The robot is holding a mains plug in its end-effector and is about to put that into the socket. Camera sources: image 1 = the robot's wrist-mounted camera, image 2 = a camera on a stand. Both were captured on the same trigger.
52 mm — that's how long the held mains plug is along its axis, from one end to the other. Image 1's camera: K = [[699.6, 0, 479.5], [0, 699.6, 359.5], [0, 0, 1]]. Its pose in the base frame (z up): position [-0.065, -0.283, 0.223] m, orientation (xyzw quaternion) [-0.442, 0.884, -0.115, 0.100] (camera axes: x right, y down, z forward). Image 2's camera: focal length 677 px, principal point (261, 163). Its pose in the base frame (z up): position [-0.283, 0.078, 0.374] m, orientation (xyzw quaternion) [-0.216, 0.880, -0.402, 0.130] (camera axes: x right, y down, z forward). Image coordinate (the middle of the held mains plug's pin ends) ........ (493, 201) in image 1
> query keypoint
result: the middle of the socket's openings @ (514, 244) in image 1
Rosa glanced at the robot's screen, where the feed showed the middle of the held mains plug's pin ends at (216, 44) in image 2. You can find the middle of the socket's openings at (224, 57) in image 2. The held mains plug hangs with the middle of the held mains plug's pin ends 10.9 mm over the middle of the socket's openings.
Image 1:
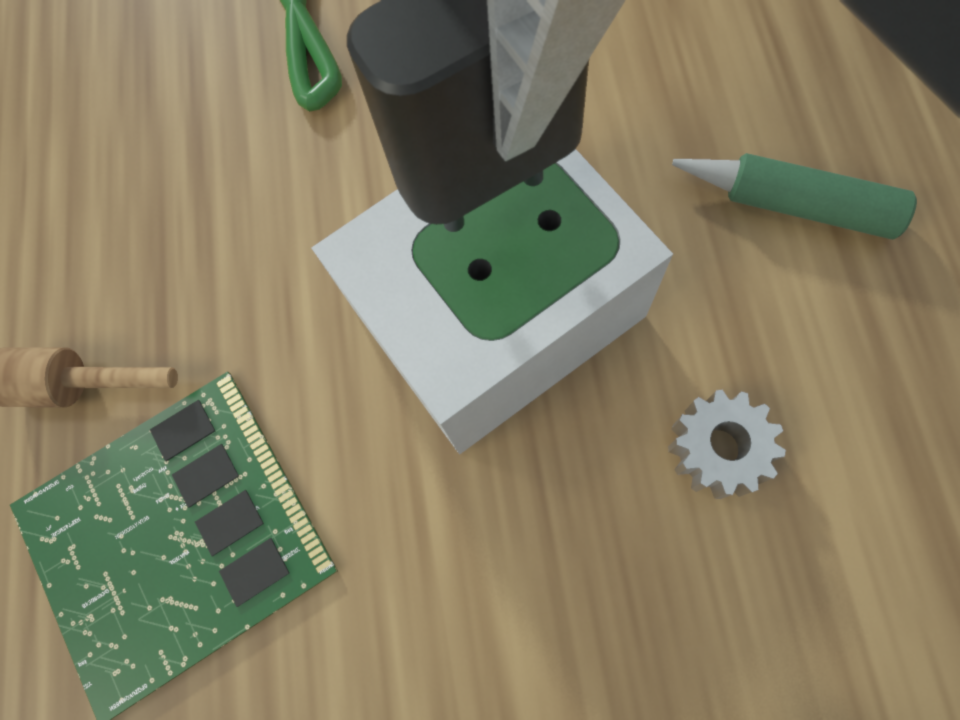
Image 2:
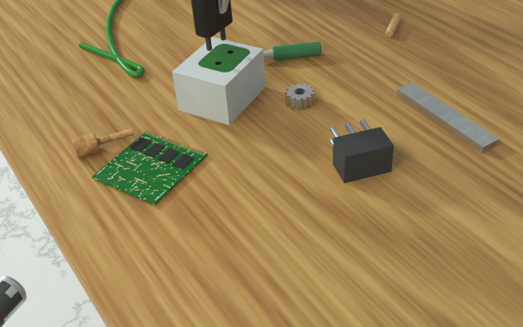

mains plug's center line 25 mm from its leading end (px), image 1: (485, 124)
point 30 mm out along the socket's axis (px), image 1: (510, 169)
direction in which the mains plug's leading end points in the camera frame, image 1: [0.08, 0.31, 0.95]
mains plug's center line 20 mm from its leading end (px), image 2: (213, 22)
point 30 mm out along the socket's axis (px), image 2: (220, 24)
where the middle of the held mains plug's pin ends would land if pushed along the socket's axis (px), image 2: (217, 56)
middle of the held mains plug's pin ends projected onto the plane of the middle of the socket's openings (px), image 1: (496, 226)
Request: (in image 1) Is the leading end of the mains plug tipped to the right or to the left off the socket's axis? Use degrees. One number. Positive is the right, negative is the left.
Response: 0.1
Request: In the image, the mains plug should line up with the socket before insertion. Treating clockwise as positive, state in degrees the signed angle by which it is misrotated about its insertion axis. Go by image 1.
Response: +5.1°
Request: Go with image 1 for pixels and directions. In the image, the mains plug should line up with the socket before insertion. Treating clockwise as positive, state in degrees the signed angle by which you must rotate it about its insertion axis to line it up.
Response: -5.1°
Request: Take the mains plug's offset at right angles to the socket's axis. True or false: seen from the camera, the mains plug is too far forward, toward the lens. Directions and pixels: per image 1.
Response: False
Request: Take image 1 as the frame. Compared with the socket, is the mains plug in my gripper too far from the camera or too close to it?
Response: It's too far from the camera.
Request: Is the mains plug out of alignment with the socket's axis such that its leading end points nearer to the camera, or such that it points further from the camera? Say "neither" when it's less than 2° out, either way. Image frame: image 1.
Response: neither
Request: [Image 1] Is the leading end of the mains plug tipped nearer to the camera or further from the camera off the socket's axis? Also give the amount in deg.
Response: 1.1° nearer
